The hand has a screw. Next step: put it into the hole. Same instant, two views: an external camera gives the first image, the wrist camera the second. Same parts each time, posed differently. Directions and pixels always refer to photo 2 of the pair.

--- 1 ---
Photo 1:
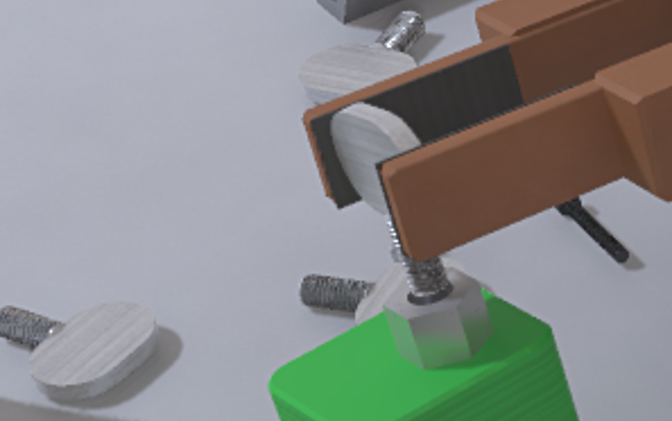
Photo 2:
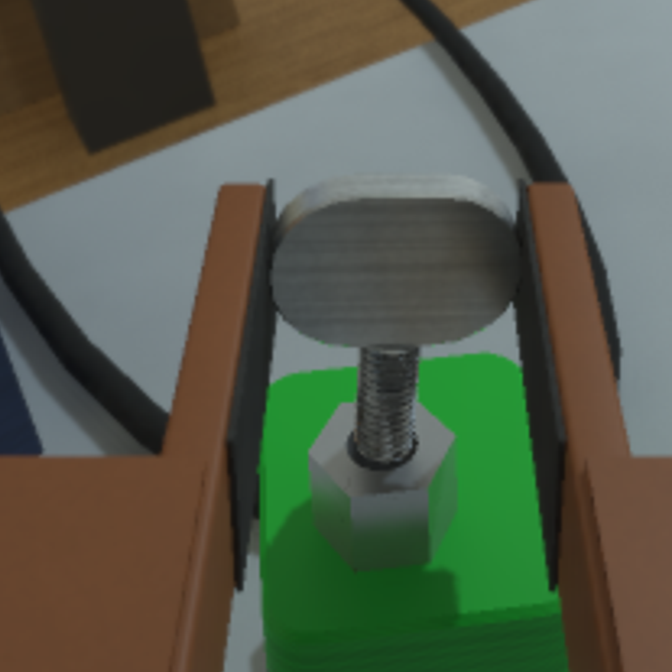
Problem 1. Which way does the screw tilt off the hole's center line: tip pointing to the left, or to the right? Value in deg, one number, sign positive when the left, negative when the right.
5
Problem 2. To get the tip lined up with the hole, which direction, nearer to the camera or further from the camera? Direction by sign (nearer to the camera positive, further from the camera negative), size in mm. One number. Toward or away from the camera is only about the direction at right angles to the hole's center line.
-0.4
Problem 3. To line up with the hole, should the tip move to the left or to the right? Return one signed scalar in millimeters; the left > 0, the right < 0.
0.2

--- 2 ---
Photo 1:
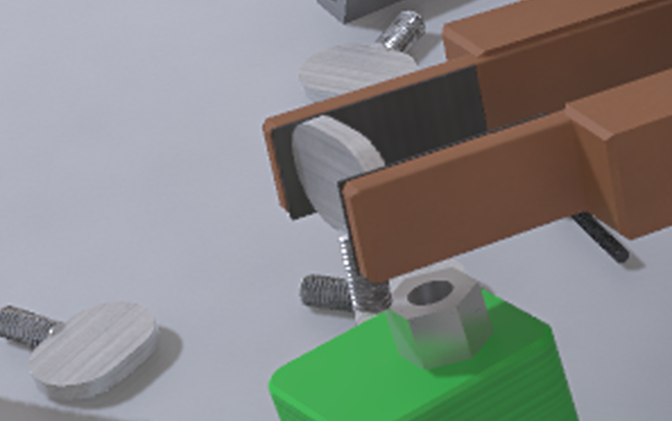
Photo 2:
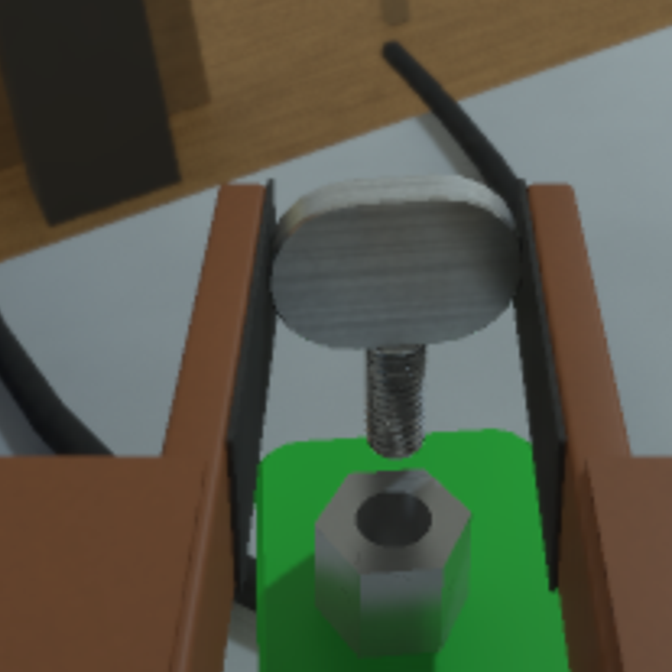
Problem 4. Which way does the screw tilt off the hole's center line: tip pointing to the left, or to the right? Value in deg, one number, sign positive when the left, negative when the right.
-1
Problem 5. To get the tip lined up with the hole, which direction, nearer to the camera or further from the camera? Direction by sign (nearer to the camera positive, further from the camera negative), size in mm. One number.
8.8
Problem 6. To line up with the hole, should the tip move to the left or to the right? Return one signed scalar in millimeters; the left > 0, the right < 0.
0.1

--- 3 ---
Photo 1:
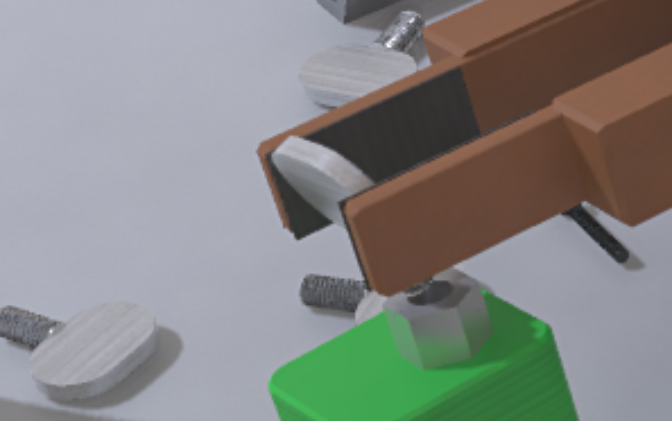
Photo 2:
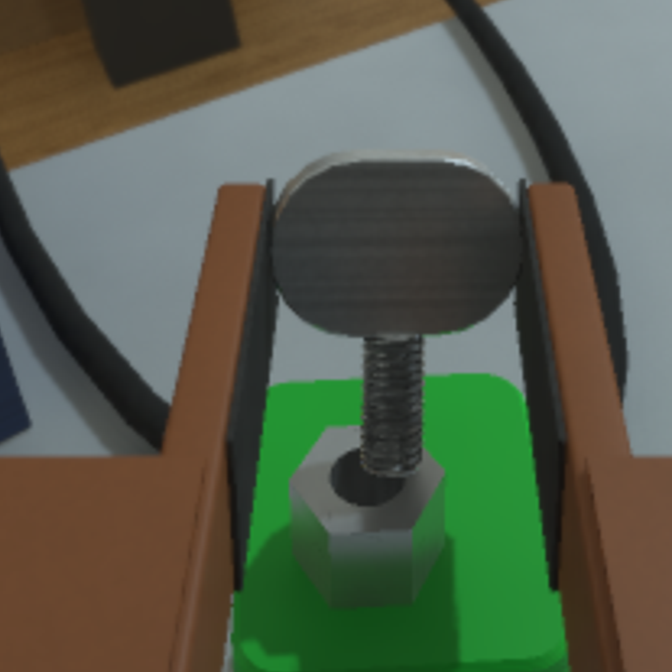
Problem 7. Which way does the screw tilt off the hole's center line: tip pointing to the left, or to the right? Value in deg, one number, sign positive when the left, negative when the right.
2
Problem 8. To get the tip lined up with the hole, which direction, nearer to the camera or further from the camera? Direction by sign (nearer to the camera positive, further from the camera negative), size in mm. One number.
0.4
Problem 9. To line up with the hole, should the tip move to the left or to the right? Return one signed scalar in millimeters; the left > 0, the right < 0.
2.2

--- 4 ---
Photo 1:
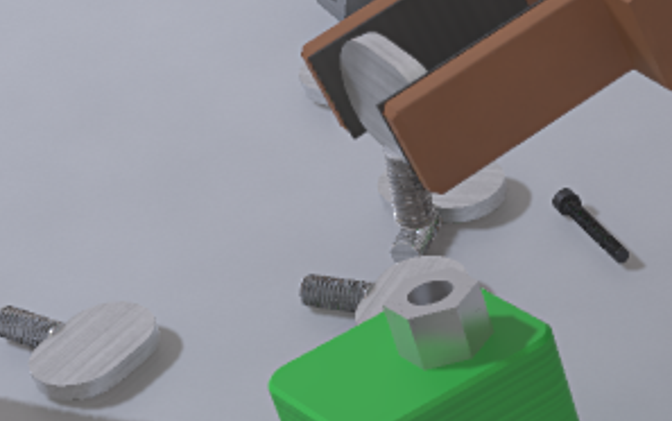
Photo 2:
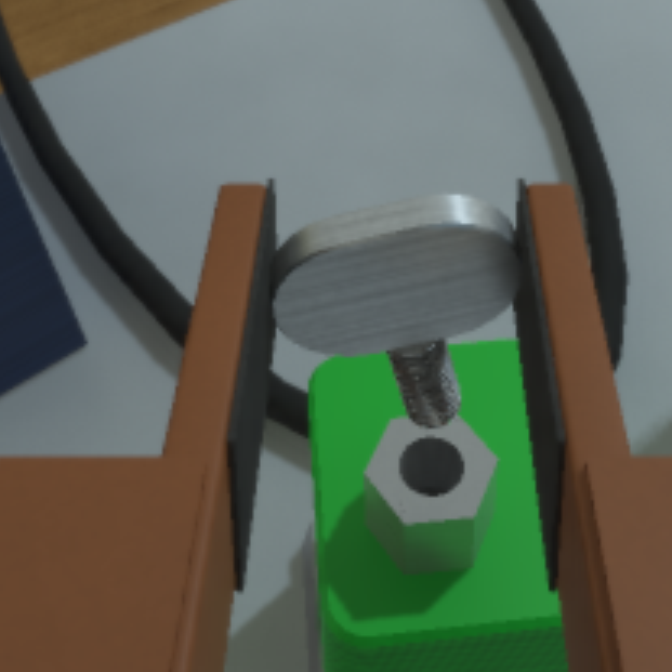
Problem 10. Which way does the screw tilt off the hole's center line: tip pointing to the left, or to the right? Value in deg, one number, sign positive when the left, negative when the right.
-10
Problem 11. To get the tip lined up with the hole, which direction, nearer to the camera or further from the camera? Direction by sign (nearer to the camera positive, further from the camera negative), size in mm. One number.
-1.2
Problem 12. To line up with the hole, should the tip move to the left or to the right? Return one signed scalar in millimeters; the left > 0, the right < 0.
0.1
